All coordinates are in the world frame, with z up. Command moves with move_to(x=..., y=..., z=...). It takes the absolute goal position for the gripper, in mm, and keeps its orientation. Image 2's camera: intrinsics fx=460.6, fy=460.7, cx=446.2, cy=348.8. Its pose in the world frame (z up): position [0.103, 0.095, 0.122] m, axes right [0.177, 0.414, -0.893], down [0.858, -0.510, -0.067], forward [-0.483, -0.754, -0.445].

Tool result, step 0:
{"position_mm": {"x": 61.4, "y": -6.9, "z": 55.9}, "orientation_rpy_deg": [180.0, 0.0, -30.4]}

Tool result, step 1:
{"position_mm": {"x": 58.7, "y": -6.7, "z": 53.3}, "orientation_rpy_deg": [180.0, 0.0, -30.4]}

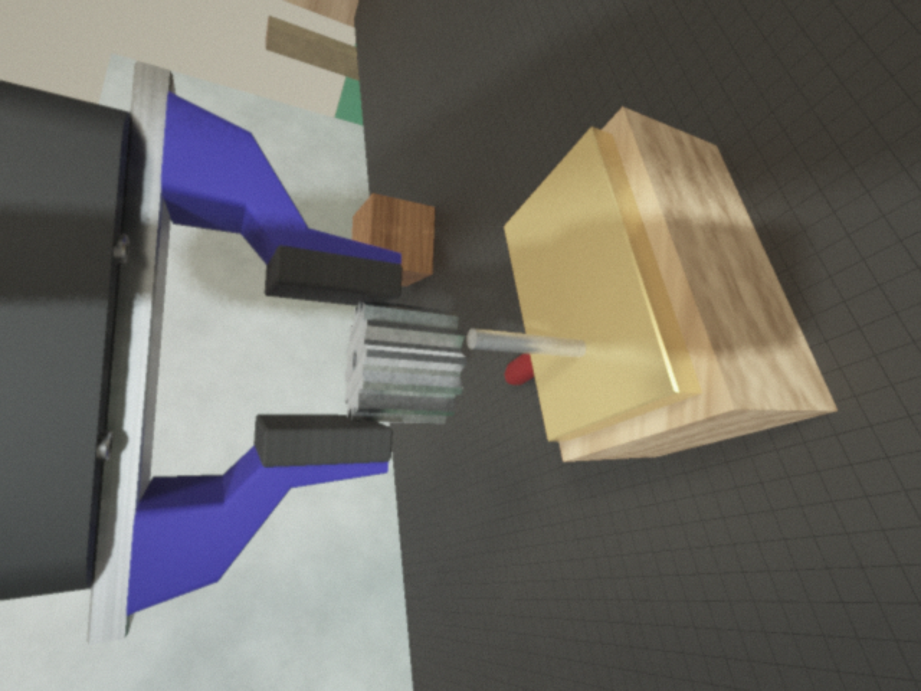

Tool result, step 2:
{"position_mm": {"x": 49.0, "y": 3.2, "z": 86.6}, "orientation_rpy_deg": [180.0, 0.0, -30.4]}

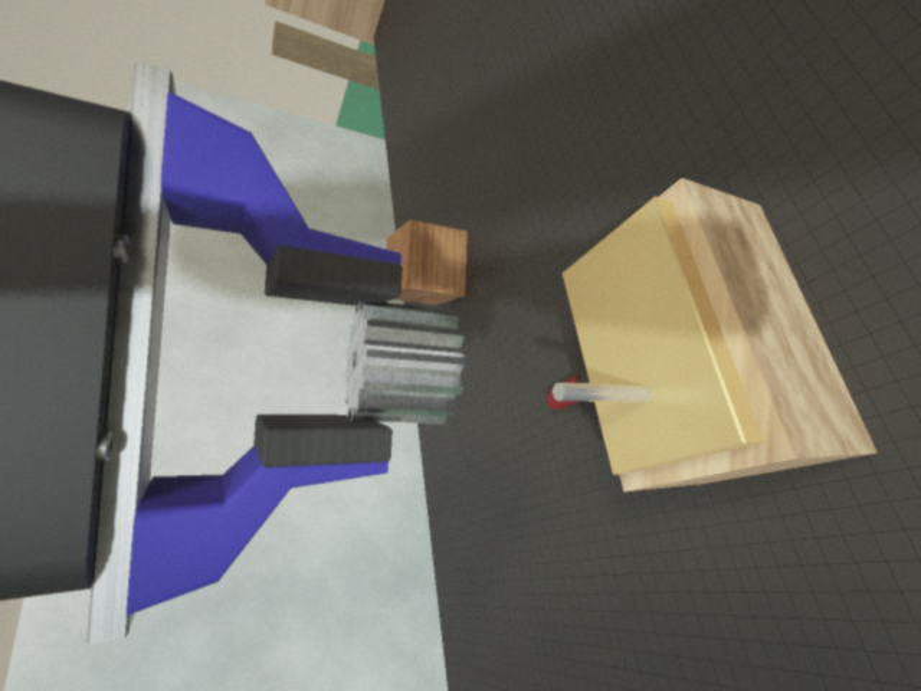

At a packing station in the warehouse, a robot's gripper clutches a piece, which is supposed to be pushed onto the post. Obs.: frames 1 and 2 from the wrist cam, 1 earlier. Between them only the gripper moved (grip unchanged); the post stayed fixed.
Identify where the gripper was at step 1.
{"x": 58.7, "y": -6.7, "z": 53.3}
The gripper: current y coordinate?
3.2 mm
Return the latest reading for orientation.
[180.0, 0.0, -30.4]
